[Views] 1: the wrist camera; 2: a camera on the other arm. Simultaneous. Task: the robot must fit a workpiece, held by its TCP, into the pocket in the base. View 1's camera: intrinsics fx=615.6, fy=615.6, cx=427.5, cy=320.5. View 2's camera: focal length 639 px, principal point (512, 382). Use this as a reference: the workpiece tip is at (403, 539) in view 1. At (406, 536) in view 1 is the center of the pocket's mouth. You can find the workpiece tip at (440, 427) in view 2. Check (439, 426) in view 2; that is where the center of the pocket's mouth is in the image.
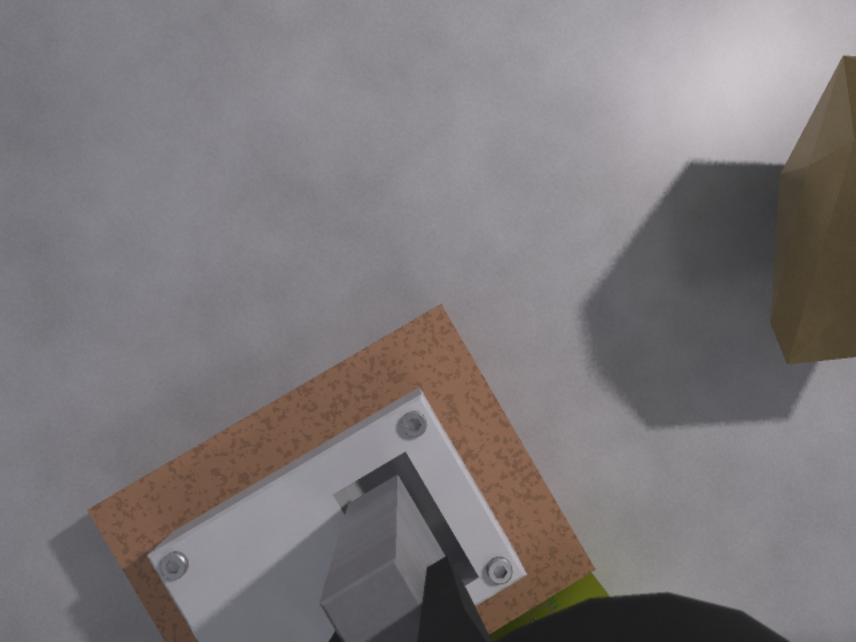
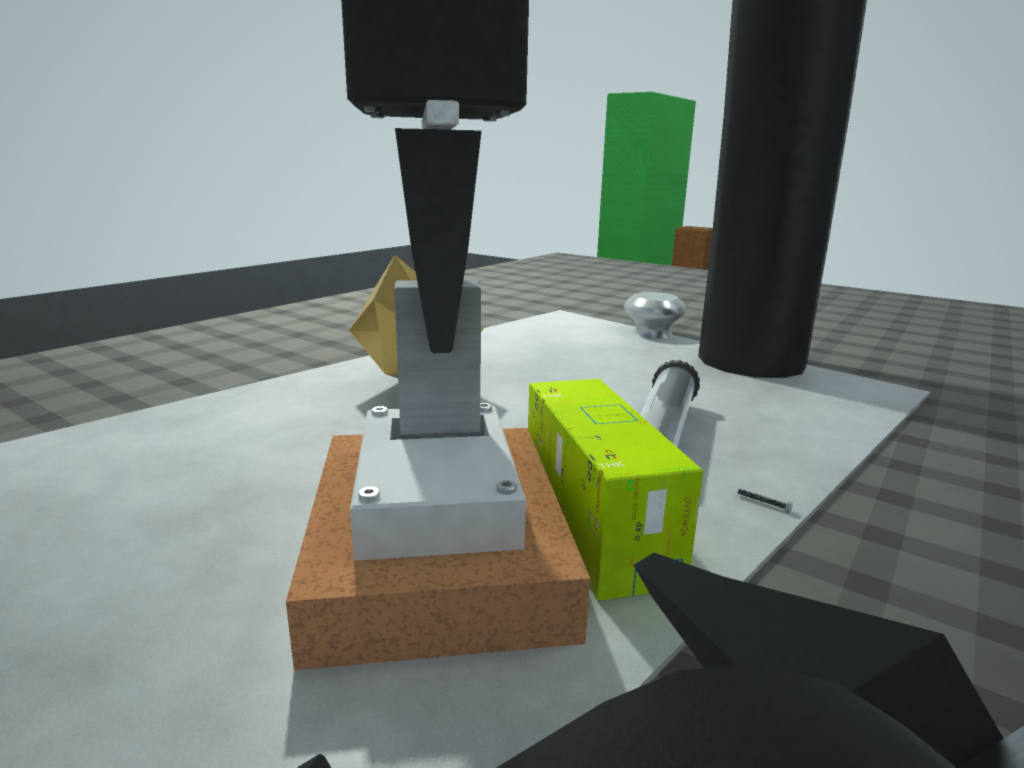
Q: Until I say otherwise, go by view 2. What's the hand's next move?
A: It's lined up and straight, so guide it straight in.
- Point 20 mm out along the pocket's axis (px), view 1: (407, 566)
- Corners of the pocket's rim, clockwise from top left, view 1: (332, 494), (405, 451), (479, 577), (407, 621)
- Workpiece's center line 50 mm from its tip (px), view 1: (404, 639)
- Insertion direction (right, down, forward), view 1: [-0.04, 0.01, 1.00]
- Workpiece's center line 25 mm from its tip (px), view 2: (438, 367)
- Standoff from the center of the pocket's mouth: 0.2 mm
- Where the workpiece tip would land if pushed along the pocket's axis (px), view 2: (440, 427)
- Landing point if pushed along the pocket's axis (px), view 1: (403, 539)
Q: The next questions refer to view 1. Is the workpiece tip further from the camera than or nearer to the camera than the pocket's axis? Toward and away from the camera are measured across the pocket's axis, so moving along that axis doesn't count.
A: Further
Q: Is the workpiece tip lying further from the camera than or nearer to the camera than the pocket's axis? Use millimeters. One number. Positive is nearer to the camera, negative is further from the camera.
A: -0.8
